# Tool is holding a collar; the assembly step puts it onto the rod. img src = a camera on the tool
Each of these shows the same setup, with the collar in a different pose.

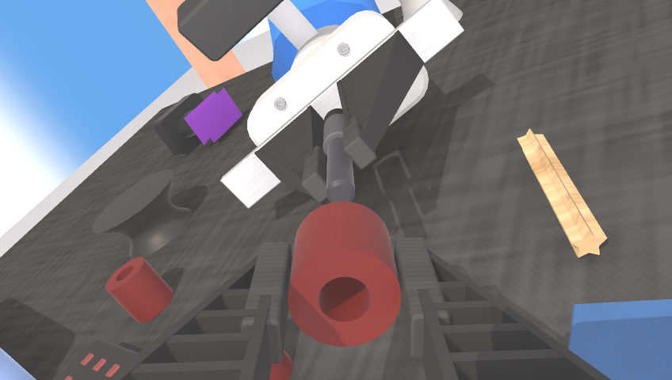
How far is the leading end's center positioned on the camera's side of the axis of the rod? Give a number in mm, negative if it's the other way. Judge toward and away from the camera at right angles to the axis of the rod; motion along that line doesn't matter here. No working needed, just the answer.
0
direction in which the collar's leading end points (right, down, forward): [-0.01, -0.37, 0.93]

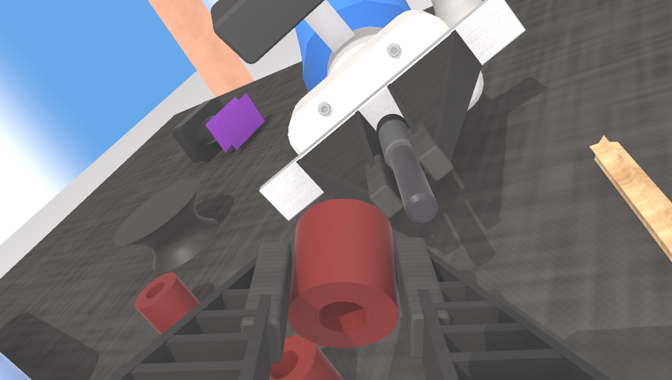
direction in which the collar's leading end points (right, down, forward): [0.01, -0.66, 0.75]

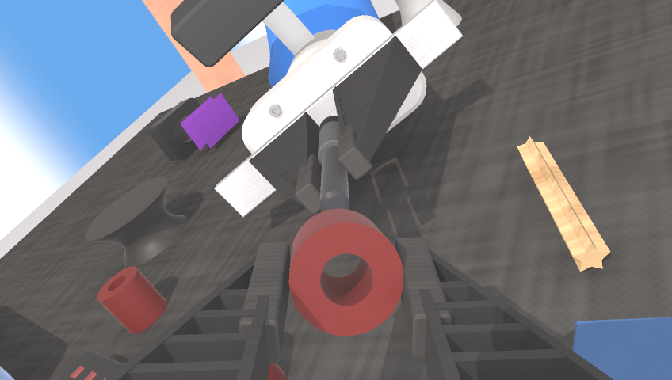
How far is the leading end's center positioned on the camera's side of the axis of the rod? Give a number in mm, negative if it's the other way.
-1
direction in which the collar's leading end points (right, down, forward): [-0.07, -0.08, 0.99]

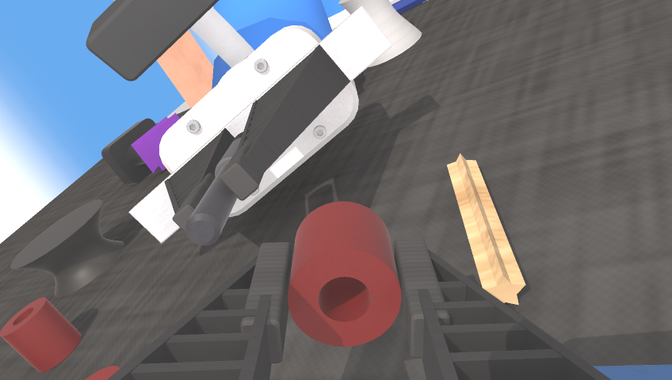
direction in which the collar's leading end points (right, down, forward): [-0.01, -0.37, 0.93]

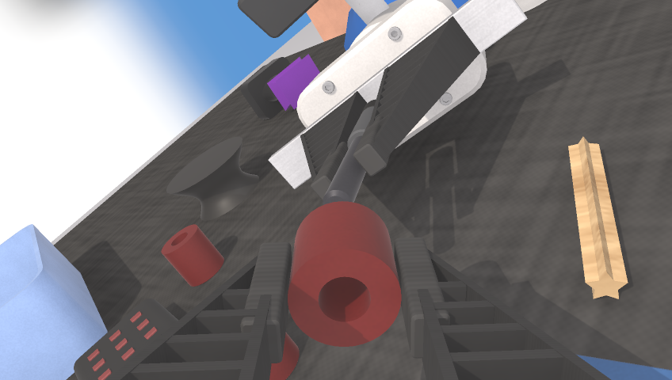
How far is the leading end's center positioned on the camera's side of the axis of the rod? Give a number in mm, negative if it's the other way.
4
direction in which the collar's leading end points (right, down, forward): [-0.01, -0.37, 0.93]

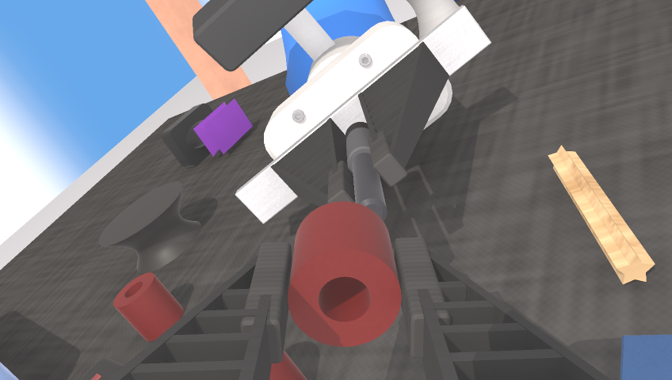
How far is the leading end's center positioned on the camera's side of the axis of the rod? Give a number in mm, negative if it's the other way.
1
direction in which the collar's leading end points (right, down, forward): [-0.01, -0.37, 0.93]

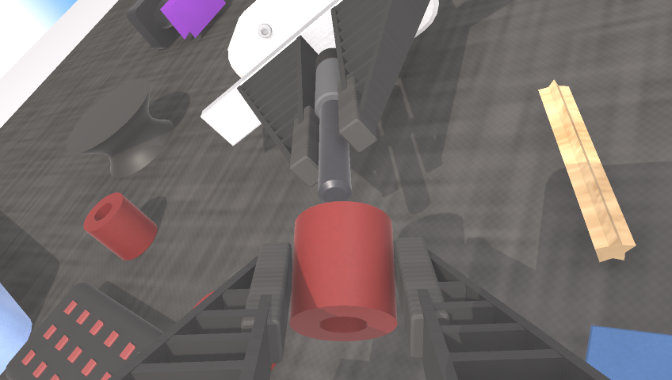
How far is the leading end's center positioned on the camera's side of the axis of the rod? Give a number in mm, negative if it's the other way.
0
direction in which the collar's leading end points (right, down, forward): [0.00, -0.84, 0.54]
